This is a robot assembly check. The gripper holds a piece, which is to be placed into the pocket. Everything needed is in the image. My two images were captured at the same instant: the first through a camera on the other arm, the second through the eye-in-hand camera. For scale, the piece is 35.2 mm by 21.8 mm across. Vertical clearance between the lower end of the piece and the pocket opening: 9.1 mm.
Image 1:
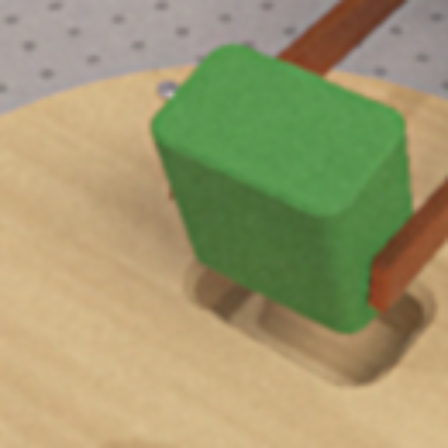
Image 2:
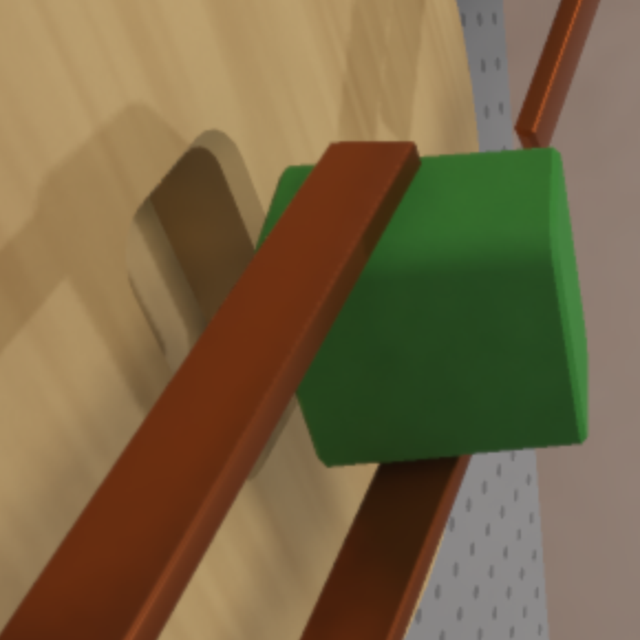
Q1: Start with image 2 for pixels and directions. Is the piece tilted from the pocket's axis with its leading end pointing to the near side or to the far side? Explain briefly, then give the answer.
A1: If it were straight, the piece would be seen about 63° from end-on
It's seen about 74° from end-on
Its rear end leans 74 - 63 = 11° to the far side, so its leading end points to the near side
=> Near side

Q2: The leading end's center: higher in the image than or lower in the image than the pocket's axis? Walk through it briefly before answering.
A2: Leading end at (304, 320), pocket at (231, 309)
Gap along the axis ≈ 9.1 mm
Pushed straight in, it lands at (234, 320)
Its miss has a component of 10.2 px toward the bottom of the picture
Scale that way ≈ 8.04 px/mm
Offset = 10.2 / 8.04 = 1.3 mm
=> Lower

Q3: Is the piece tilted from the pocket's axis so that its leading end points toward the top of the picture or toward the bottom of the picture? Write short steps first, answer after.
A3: Leading end at (304, 320)
30 mm back along its center line: (548, 300)
If it were straight, that would be at (539, 320)
The difference has a component of 20.5 px toward the top of the picture
At about 8.09 px/mm, that's 20.5 / 8.09 = 2.5 mm
Its rear end leans asin(2.5 / 30) = 5° that way, so its leading end points toward the bottom of the picture
=> Down
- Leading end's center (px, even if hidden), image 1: (304, 252)
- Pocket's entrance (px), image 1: (308, 293)
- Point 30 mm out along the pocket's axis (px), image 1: (315, 165)
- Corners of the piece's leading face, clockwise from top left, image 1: (258, 173), (421, 249), (354, 340), (190, 256)
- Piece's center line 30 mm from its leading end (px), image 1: (277, 135)
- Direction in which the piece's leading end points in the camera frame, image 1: [0.14, 0.51, 0.85]
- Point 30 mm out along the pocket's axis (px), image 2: (465, 310)
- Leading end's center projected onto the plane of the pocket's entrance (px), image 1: (302, 288)

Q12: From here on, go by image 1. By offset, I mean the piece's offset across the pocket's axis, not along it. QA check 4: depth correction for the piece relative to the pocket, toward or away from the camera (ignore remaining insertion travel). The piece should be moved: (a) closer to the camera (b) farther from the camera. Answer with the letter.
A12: a
